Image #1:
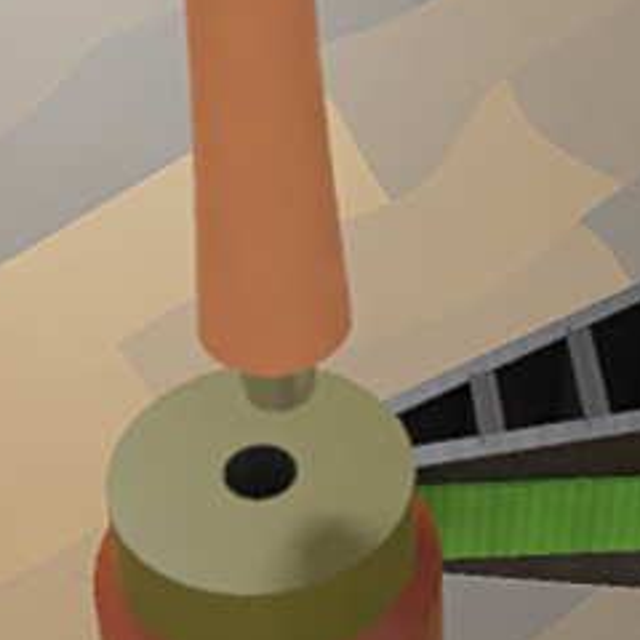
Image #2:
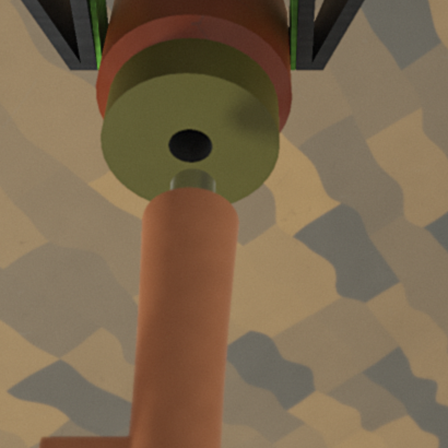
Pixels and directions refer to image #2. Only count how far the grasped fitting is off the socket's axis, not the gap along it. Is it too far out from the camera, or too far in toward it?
Too far in toward the camera, 1.5 mm.
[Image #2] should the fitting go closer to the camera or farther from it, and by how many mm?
farther from the camera, 1.5 mm
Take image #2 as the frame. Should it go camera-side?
No.
